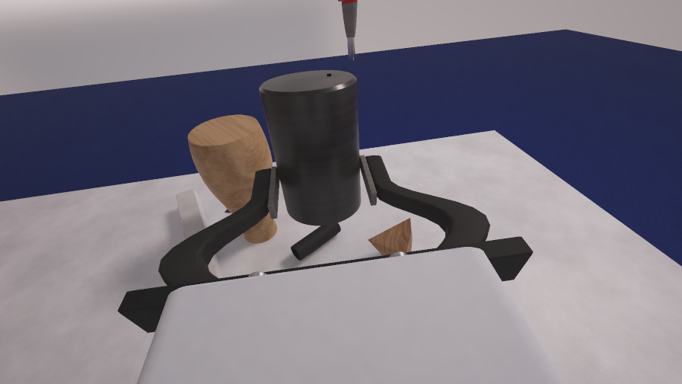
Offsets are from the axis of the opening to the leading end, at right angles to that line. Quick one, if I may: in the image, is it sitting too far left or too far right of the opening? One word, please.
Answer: right
